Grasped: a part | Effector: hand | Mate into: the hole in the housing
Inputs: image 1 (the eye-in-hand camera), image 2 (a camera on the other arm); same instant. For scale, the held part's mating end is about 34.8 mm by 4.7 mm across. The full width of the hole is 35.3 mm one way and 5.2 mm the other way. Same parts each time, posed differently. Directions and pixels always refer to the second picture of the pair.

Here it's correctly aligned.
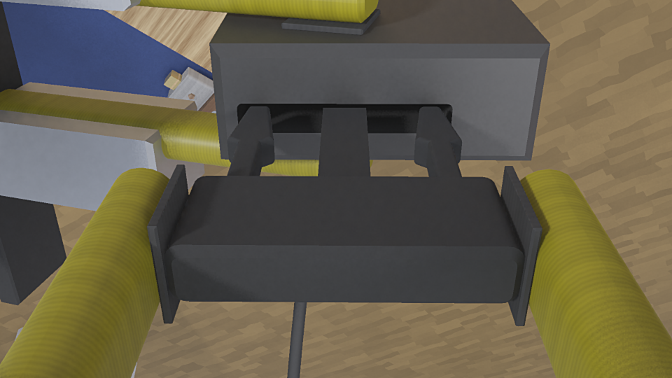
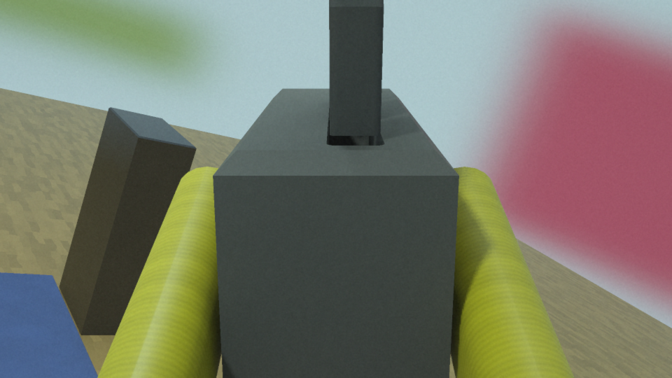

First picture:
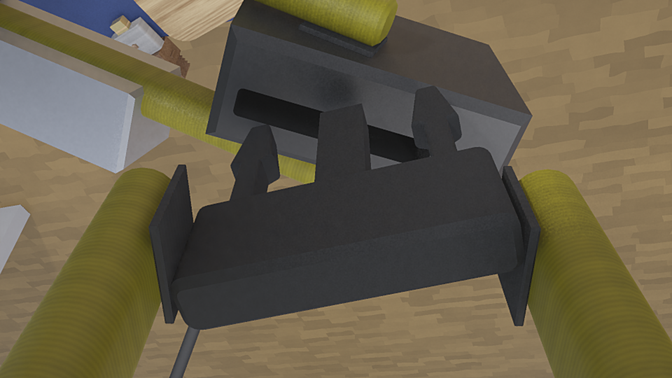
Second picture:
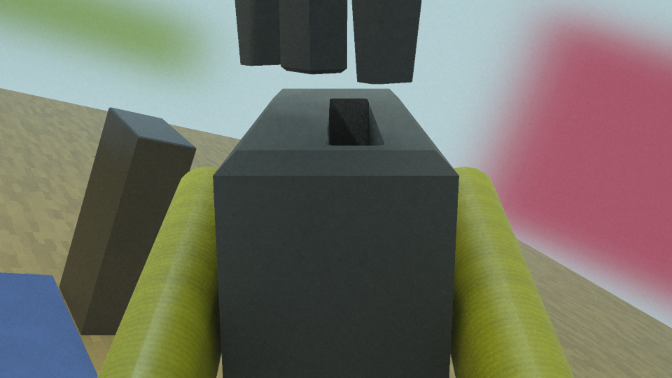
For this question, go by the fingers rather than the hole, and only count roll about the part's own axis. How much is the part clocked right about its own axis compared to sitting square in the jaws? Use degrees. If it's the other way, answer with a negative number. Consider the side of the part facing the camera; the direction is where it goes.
14
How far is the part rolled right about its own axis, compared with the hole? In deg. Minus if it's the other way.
32
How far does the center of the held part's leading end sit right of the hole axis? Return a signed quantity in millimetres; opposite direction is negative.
-4
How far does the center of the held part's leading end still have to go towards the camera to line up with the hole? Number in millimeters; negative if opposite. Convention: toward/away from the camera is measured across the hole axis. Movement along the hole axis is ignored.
0
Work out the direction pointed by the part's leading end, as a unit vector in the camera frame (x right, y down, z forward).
[0.00, 0.97, 0.25]

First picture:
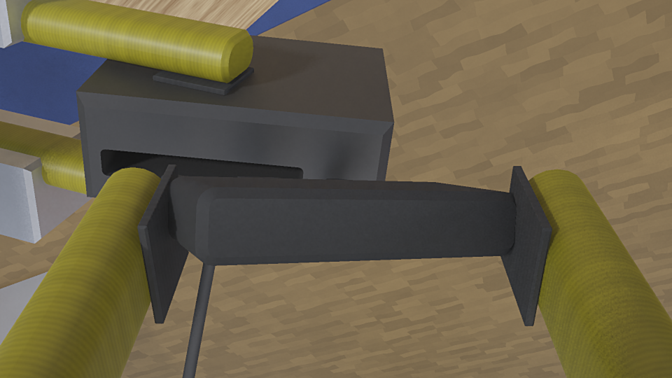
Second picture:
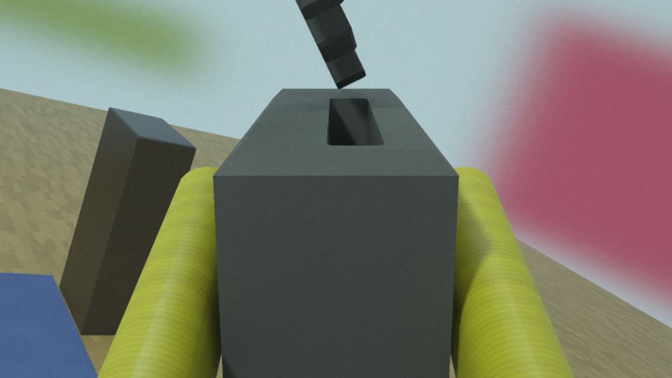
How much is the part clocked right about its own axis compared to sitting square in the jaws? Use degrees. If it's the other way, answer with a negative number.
-3
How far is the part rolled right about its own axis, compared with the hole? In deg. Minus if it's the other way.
-3
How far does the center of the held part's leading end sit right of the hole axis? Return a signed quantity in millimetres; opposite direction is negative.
-1
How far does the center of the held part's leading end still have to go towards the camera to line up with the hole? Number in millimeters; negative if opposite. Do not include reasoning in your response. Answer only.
10
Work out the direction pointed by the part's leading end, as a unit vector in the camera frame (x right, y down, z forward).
[0.42, 0.89, -0.17]

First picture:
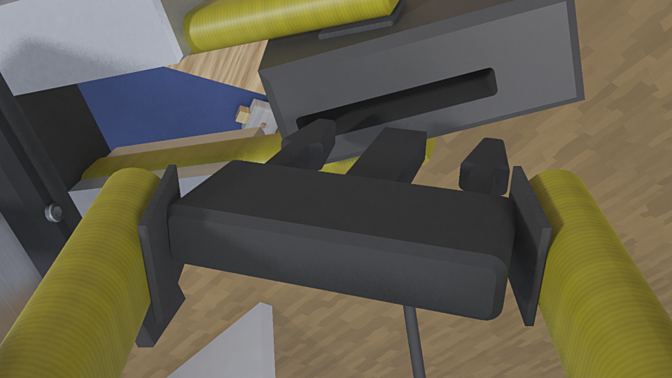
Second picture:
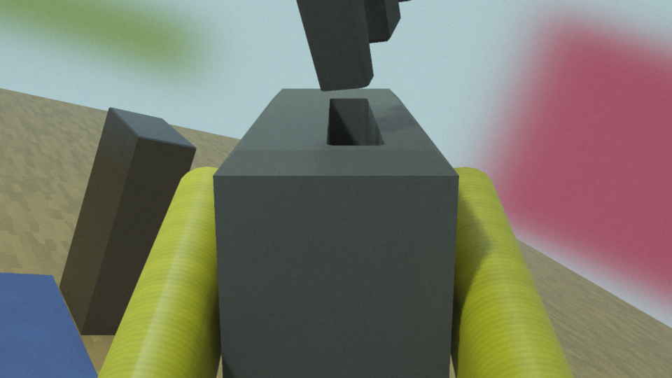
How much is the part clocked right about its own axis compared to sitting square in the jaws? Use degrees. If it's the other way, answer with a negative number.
-1
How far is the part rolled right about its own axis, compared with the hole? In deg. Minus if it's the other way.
-16
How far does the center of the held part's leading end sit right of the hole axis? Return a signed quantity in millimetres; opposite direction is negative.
3
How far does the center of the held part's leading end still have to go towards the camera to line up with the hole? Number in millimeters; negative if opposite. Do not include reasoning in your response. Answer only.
1
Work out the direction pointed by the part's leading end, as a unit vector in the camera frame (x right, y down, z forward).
[0.19, 0.85, 0.49]

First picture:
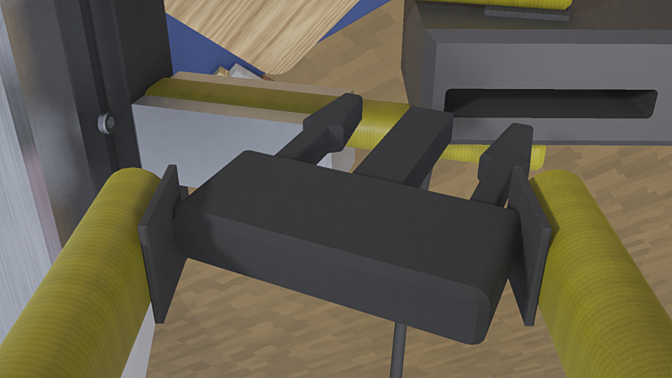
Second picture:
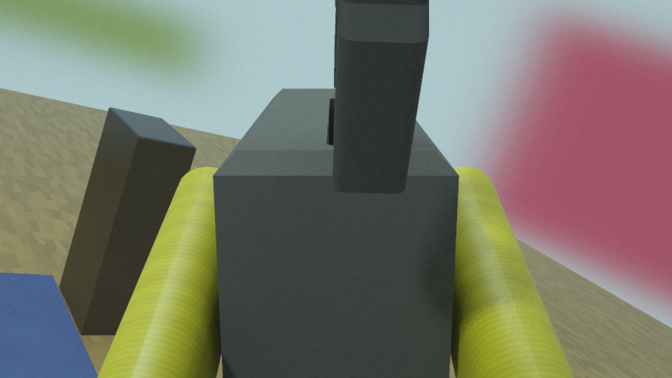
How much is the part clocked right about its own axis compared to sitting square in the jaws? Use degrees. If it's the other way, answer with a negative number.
0
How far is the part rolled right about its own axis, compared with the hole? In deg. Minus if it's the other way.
0
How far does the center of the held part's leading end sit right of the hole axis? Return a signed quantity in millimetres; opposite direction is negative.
1
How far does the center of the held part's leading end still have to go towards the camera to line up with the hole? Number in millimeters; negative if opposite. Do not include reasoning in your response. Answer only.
-20
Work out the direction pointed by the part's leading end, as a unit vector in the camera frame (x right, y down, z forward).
[-0.03, 0.78, 0.63]

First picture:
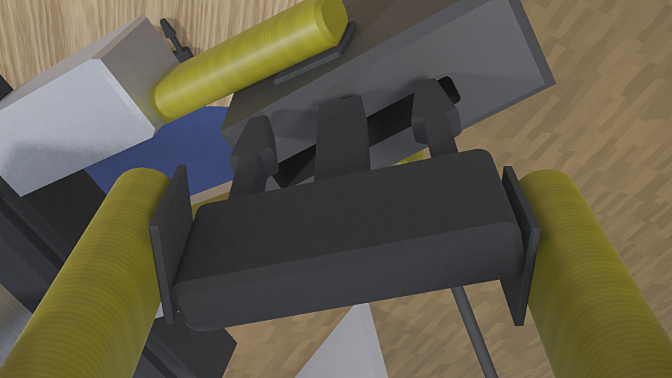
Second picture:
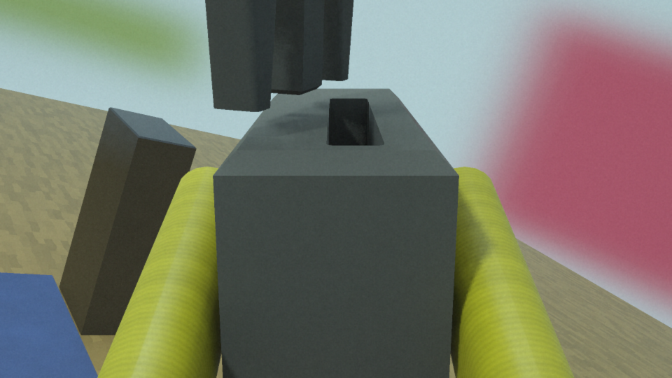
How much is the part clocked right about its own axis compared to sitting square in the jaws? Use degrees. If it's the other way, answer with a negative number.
13
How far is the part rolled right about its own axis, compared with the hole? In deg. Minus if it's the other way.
-16
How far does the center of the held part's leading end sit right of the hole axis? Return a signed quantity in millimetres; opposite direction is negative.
-7
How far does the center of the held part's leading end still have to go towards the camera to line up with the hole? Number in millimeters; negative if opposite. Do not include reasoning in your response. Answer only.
0
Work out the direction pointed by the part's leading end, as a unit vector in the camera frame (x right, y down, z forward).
[-0.03, 0.96, 0.27]
